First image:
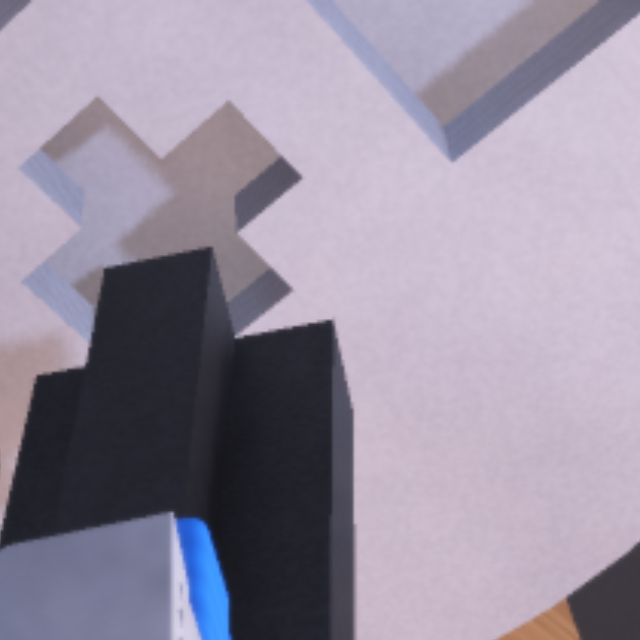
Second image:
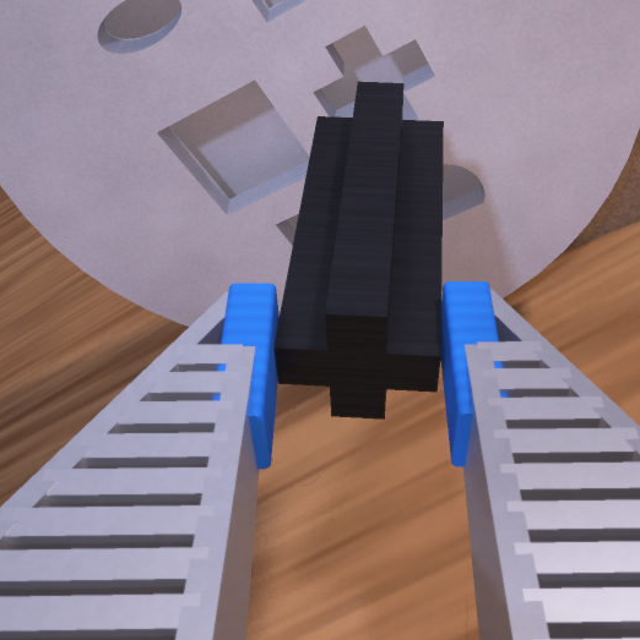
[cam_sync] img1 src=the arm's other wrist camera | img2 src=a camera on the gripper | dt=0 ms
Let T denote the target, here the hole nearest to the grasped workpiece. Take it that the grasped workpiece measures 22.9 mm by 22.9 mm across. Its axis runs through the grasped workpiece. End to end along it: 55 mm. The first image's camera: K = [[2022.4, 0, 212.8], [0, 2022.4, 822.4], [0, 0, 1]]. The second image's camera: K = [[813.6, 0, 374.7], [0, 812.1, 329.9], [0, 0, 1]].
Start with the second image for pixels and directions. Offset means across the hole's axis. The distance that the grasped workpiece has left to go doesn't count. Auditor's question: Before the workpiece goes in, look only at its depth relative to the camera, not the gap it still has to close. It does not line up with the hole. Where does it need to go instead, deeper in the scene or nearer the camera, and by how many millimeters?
Deeper in the scene, 3 mm

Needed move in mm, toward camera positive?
-3 mm

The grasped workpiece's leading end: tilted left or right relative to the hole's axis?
right

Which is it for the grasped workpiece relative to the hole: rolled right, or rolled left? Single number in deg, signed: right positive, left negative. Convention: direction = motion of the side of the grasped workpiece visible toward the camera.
29

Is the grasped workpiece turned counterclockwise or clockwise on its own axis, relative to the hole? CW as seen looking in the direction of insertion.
clockwise

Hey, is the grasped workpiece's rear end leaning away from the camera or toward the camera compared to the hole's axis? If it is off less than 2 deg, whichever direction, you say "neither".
away

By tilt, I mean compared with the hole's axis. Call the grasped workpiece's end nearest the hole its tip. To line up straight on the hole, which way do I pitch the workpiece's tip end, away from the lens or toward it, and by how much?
Away from the lens, 3°

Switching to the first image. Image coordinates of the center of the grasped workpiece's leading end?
(195, 394)

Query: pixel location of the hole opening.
(159, 230)

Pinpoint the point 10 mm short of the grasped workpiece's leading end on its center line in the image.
(187, 464)

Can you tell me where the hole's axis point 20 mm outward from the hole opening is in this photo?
(159, 362)

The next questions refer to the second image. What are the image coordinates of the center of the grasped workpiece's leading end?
(380, 137)

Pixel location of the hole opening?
(373, 84)

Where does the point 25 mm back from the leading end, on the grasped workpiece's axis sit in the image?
(371, 227)

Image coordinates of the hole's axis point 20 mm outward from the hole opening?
(375, 137)

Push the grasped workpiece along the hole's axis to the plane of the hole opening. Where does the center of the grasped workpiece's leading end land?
(377, 72)

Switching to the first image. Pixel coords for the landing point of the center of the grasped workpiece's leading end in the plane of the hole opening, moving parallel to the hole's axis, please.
(191, 231)
